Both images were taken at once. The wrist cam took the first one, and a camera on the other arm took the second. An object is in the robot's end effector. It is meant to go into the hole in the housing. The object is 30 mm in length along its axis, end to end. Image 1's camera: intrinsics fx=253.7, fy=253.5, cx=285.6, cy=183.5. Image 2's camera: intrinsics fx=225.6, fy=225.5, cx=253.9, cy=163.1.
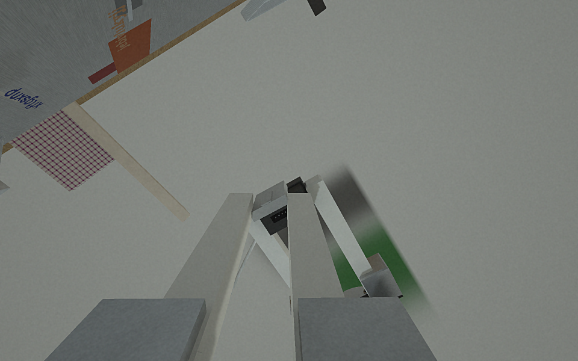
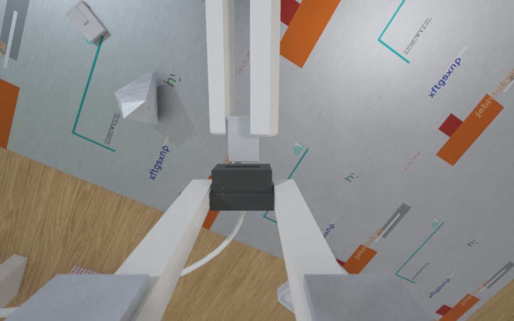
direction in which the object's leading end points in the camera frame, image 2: [0.00, 0.98, 0.19]
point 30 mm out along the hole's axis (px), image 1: x=286, y=234
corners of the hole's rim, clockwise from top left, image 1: x=269, y=217, x=297, y=202, x=301, y=208, x=274, y=223
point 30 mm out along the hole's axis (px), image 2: x=242, y=115
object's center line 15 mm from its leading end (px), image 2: x=243, y=139
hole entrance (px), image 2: x=242, y=166
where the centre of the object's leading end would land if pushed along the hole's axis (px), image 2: x=244, y=161
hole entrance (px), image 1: x=285, y=213
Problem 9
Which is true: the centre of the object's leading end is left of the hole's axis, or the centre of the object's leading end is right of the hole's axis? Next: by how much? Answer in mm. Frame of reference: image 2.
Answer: right, 0.9 mm
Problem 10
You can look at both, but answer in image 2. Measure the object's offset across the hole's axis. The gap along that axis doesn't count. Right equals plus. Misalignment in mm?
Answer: 0.9 mm
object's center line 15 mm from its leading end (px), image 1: x=270, y=198
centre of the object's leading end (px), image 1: x=271, y=190
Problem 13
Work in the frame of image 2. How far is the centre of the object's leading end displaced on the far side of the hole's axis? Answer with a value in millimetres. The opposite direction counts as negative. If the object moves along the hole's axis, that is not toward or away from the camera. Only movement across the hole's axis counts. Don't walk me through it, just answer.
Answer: +17.7
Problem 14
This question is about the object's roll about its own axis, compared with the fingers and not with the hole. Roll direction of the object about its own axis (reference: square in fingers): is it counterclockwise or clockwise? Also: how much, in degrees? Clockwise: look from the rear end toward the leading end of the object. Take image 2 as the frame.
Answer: counterclockwise, 30 degrees
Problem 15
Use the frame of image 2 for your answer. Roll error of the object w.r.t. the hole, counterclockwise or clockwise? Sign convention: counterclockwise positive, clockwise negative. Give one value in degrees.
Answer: -1
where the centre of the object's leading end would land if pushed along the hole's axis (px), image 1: x=271, y=190
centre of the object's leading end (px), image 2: x=244, y=161
